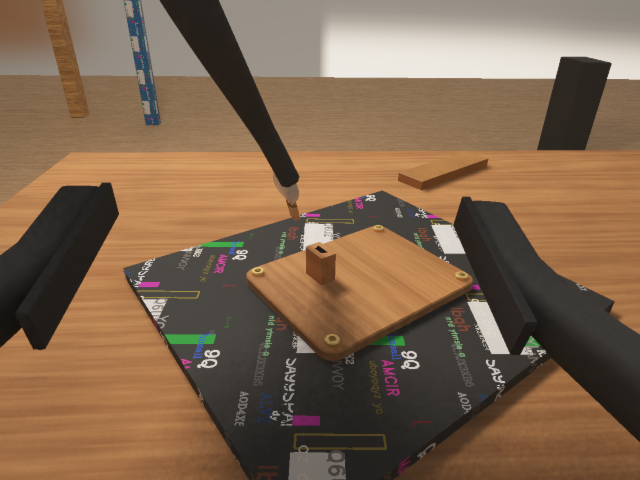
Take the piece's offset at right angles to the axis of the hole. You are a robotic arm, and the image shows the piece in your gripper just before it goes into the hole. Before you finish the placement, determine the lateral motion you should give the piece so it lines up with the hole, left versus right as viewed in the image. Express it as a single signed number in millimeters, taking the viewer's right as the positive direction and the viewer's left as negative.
+11.0 mm
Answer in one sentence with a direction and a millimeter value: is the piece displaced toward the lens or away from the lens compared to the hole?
It is displaced 8.7 mm away from the lens.
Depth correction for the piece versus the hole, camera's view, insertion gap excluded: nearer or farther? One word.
nearer
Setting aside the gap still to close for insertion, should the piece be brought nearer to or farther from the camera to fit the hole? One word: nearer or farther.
nearer
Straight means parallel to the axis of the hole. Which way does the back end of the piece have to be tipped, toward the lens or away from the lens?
Away from the lens
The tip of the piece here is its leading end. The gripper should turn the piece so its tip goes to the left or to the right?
So the tip goes to the left.
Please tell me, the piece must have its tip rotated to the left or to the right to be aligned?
To the left.
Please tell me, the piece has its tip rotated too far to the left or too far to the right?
Too far to the right.
